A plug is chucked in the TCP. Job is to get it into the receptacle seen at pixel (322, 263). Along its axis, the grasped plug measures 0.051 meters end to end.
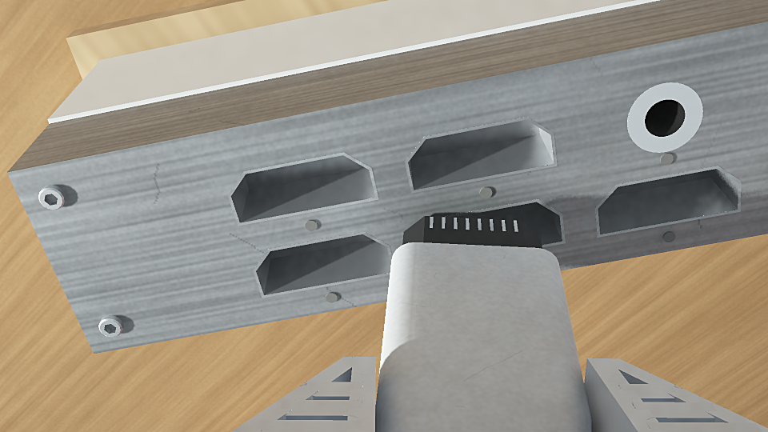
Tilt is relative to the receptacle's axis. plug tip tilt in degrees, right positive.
5
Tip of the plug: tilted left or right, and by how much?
Right by 5°
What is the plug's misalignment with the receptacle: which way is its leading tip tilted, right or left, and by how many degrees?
Right, 5 degrees
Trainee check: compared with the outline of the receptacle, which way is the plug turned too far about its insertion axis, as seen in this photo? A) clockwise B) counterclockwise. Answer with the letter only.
A
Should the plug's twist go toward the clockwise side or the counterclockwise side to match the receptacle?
counterclockwise
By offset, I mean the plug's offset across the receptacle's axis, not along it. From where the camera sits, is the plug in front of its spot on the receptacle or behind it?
in front
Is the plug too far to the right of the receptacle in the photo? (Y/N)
Y
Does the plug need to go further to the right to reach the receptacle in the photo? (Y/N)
N
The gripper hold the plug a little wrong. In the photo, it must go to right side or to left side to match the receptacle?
Left side
